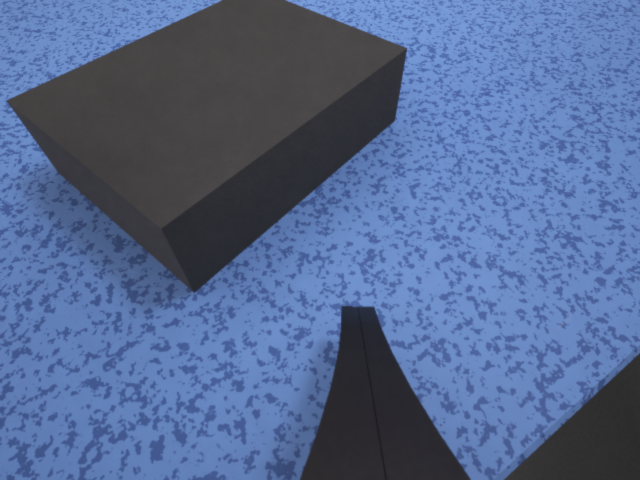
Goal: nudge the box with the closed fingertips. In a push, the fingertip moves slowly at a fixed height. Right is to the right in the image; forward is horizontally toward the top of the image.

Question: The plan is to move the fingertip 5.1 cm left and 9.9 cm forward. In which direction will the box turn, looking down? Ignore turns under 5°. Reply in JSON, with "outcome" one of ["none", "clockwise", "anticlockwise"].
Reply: {"outcome": "none"}

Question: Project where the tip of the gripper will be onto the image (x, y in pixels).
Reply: [238, 127]

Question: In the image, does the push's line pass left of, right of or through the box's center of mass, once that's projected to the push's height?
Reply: Through it
